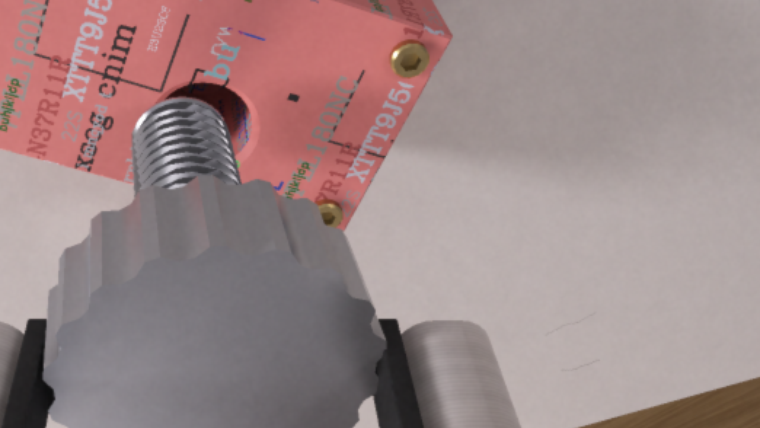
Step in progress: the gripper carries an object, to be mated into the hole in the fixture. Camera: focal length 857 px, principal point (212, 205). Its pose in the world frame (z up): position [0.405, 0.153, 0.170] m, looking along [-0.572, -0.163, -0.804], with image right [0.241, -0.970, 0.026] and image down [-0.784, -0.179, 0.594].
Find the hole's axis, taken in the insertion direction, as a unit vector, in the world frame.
[0.00, 0.00, -1.00]
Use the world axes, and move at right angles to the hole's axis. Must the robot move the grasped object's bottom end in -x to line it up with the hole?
Yes
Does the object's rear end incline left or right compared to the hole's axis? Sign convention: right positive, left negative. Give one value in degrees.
5
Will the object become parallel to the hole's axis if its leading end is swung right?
Yes
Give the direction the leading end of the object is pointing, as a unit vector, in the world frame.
[-0.03, 0.08, -1.00]
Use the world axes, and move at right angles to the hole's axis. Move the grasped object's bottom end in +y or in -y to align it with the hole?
-y
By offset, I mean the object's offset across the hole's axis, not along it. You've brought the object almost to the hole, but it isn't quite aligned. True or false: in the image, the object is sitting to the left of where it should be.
True
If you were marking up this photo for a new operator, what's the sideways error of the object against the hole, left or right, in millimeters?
Left, 3.9 mm
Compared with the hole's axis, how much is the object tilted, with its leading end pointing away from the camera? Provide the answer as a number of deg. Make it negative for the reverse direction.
1
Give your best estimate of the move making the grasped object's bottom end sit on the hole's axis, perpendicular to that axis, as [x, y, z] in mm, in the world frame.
[-3.5, -4.9, 0.0]
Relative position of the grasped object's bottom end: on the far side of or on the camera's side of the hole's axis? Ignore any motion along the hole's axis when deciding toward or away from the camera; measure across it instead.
Camera's side
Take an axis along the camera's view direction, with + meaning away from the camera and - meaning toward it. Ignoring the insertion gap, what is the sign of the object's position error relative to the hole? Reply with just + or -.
-
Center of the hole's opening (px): (203, 129)
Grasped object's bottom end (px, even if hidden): (180, 137)
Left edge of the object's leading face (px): (135, 140)
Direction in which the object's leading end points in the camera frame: [-0.11, -0.58, 0.81]
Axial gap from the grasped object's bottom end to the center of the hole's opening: 0.99 cm
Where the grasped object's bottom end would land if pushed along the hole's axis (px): (180, 107)
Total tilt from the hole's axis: 5°
